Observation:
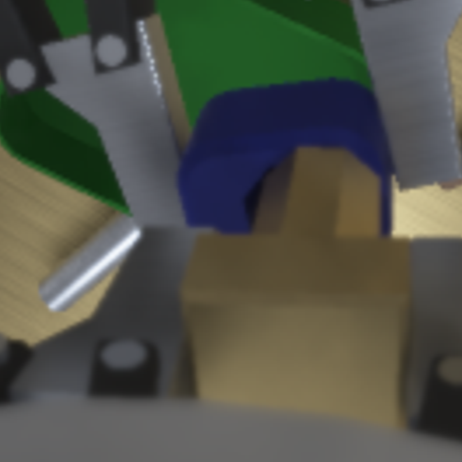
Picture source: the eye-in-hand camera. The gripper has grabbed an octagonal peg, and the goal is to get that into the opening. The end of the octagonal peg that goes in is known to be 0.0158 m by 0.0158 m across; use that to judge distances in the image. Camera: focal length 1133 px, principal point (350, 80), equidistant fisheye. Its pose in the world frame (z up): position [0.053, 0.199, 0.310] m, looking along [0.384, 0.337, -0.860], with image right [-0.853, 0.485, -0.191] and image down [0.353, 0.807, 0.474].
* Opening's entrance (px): (302, 213)
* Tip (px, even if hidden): (323, 195)
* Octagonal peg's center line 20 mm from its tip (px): (312, 275)
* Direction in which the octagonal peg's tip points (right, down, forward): [0.05, -0.41, 0.91]
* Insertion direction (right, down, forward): [0.05, -0.41, 0.91]
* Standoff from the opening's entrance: 0 mm
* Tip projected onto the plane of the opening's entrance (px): (323, 195)
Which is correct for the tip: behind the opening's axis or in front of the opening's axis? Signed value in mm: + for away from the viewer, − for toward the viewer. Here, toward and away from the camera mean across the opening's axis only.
-4
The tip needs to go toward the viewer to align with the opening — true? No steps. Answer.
No
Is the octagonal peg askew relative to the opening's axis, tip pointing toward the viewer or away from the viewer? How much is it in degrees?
0°
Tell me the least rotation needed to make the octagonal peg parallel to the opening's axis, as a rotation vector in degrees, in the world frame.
[0, 0, 0]
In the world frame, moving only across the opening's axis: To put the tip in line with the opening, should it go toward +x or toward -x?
+x
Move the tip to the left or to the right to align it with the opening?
Left
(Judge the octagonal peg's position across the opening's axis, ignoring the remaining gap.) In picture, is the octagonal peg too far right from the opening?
Yes
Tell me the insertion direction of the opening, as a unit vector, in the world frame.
[0.16, 0.00, -0.99]
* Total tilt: 0°
